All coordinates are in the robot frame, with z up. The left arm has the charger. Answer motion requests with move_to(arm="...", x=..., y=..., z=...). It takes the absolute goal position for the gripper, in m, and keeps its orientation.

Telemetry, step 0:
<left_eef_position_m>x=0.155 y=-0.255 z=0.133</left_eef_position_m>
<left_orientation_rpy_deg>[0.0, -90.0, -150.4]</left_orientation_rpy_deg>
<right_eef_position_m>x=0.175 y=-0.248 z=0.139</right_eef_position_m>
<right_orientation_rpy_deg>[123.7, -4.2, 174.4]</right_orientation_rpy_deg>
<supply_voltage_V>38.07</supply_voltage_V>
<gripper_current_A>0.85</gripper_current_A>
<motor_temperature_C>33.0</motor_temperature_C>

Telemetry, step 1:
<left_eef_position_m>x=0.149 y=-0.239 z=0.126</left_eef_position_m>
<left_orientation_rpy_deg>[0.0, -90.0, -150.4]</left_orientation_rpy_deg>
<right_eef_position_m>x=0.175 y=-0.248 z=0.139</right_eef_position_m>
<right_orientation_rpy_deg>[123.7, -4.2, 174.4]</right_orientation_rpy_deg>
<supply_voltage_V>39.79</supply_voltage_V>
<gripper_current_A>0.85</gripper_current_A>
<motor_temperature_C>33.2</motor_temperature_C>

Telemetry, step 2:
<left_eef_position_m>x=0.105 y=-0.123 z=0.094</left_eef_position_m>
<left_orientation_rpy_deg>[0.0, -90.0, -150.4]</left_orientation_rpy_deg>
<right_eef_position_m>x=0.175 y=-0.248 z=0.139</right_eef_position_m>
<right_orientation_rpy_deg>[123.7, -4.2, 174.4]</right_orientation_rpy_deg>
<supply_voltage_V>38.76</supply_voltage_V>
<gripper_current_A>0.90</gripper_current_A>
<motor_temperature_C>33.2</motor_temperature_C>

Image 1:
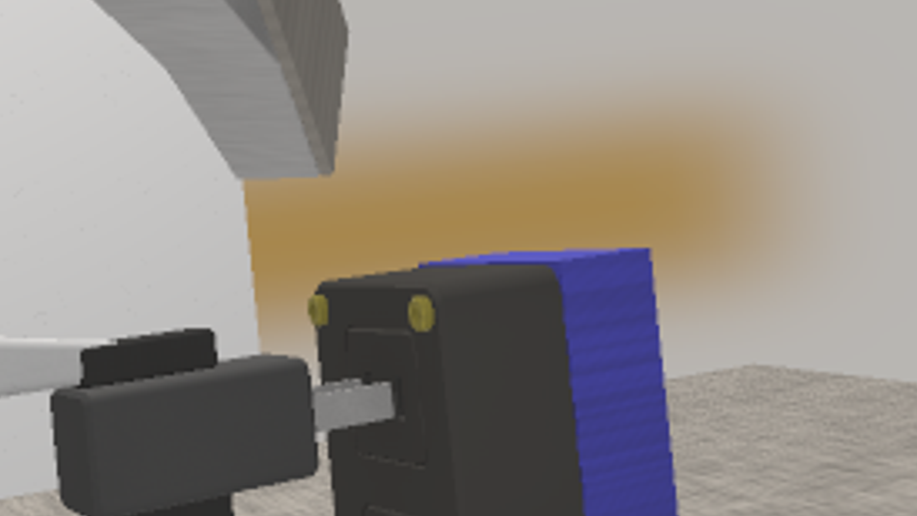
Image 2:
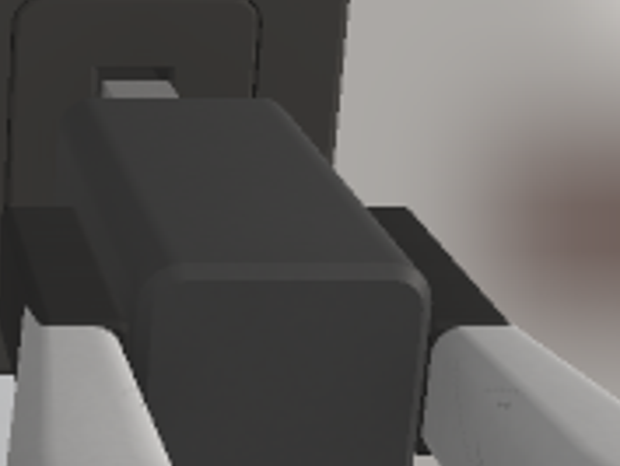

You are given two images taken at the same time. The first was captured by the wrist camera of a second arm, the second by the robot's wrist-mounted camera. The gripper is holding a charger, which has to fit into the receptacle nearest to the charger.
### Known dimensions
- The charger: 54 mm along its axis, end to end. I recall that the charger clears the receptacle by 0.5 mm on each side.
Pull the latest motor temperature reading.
33.2 C
